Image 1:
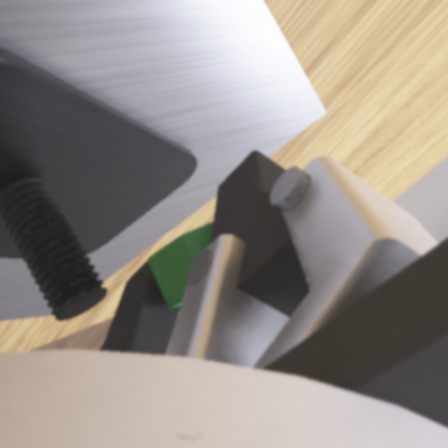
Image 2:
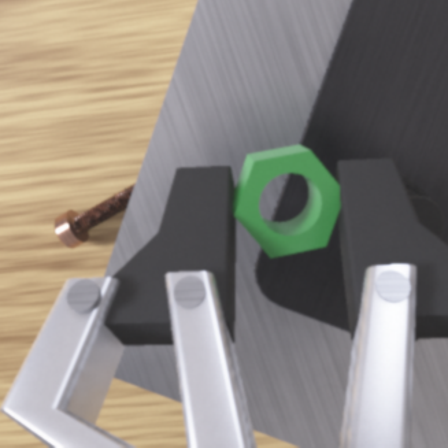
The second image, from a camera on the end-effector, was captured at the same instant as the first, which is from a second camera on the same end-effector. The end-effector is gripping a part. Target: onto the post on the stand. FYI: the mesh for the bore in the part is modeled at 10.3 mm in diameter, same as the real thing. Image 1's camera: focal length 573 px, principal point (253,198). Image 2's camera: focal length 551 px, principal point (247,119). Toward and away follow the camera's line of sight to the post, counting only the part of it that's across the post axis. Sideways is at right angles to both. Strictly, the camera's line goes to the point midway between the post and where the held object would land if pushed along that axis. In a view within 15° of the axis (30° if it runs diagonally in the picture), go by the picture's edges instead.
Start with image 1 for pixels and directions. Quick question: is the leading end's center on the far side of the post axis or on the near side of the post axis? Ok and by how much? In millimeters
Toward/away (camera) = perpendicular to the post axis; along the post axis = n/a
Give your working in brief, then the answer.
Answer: Image 1: leading end at (201,234), post at (82,306)
Image 2: leading end at (280,193), post at (417,222)
Let g be the gap along the axis, d the offset away from image 1's camera, and s the offset to the right in image 1
s ≈ 22.1 mm
In image 1 it looks -0.8 mm out along the axis: 0.96 g + 0.26 d - 0.03 s = -0.8
In image 2 it looks -14.5 mm across the axis (right is positive): 1.0 d - 0.1 s = -14.5
Solving: g = 3.2 mm, d = -12.3 mm
Final answer: 12.3 mm to the near side
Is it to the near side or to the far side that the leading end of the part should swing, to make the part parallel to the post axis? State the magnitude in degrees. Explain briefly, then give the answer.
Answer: Leading end at (201,234)
10 mm back along its center line: (228,292)
If it were straight, that would be at (235,287)
The difference has a component of 1.9 px to the far side
At about 1.31 px/mm, that's 1.9 / 1.31 = 1.5 mm
Its back end leans asin(1.5 / 10) = 9° that way, so its leading end points to the near side
Final answer: 9 degrees to the far side
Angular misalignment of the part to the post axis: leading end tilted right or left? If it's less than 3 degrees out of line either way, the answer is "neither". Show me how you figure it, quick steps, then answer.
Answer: Leading end at (201,234)
10 mm back along its center line: (228,292)
If it were straight, that would be at (235,287)
The difference has a component of 7.7 px left
At about 6.51 px/mm, that's 7.7 / 6.51 = 1.2 mm
Its back end leans asin(1.2 / 10) = 7° that way, so its leading end points right
Final answer: Right
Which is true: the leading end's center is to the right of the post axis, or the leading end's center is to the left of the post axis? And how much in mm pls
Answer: 22.1 mm right
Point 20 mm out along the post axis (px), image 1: (140,410)
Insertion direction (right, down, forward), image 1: [-0.55, -0.79, 0.27]
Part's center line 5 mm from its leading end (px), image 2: (286,199)
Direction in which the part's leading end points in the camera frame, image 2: [-0.13, -0.07, 0.99]
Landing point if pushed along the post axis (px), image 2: (280,189)
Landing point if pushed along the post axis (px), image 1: (190,217)
